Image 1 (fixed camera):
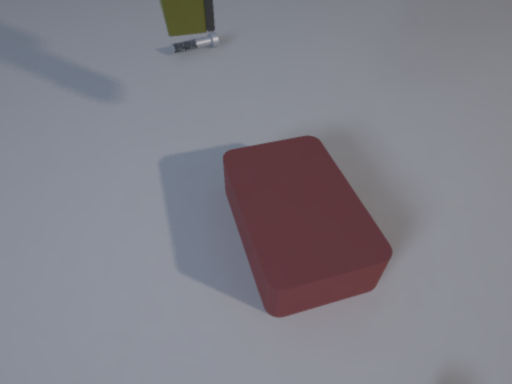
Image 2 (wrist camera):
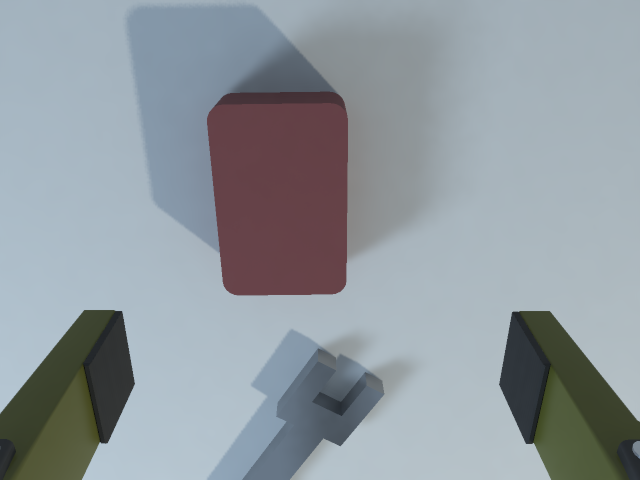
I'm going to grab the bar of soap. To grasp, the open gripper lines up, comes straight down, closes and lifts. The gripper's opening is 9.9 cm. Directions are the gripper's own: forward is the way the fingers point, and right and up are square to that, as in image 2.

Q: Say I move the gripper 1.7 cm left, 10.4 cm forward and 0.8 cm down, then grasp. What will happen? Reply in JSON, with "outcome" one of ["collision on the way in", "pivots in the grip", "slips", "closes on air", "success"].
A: {"outcome": "success"}

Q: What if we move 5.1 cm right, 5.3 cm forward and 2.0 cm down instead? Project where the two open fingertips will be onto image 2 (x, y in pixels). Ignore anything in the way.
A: (321, 306) and (590, 306)

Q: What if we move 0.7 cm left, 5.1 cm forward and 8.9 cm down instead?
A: (182, 450) and (420, 450)
